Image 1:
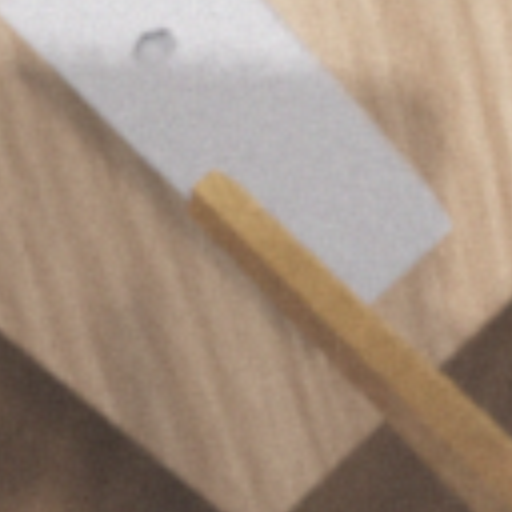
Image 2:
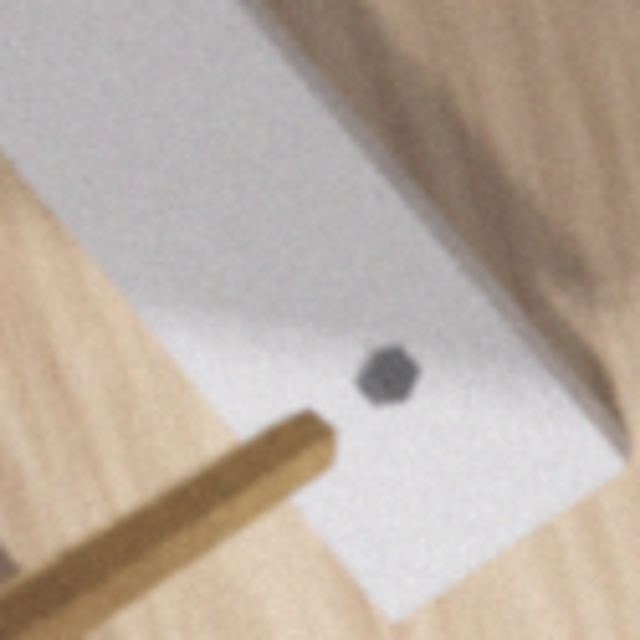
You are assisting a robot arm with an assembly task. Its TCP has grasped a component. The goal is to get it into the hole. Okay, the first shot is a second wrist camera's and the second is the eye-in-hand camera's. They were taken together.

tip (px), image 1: (208, 193)
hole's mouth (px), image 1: (155, 48)
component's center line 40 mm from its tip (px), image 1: (463, 445)
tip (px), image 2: (307, 441)
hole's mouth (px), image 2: (386, 376)
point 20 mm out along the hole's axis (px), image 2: (330, 423)
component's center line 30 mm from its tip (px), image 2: (53, 604)
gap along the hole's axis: 26.6 mm
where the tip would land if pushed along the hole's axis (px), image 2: (386, 376)
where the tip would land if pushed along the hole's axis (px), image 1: (155, 48)
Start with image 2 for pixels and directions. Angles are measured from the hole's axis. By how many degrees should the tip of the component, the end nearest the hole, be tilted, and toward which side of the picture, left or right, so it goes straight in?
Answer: 12° to the left
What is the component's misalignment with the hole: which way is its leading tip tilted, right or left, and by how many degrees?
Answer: Right, 12 degrees
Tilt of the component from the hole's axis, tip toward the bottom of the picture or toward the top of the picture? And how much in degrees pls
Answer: up, 8°
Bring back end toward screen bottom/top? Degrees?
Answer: Toward screen top, 8°
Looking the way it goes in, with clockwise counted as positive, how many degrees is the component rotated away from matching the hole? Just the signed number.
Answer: -14
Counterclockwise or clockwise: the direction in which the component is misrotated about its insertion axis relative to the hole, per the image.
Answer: counterclockwise
